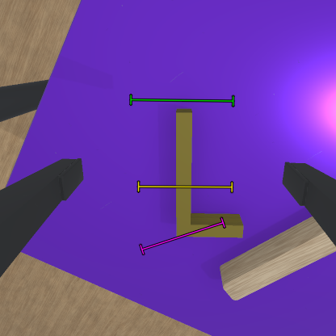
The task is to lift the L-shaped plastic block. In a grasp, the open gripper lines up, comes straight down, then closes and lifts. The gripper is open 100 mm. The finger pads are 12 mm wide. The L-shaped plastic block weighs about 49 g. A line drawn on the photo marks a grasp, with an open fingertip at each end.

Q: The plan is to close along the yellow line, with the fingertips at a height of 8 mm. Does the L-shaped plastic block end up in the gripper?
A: Yes.
